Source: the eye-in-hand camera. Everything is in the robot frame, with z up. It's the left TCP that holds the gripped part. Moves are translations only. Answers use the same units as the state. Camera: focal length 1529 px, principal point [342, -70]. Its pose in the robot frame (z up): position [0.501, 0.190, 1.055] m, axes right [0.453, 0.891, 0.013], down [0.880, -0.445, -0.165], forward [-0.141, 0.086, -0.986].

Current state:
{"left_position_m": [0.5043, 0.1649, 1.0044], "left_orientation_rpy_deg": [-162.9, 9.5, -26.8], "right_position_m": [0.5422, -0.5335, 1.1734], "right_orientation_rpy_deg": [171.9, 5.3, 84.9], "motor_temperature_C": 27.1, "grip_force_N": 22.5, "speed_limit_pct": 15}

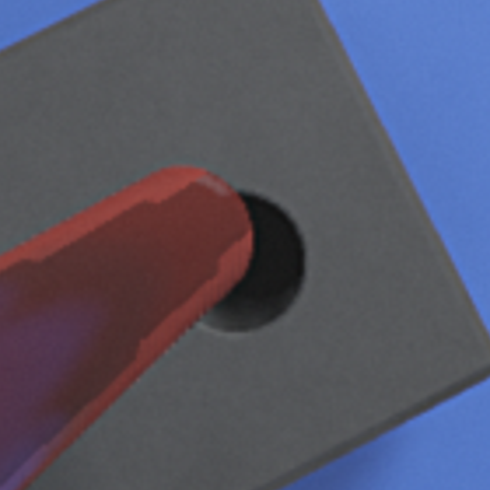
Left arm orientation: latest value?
[-162.9, 9.5, -26.8]

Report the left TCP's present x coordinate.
0.5043

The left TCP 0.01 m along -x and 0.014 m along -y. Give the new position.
[0.4943, 0.1509, 1.0044]
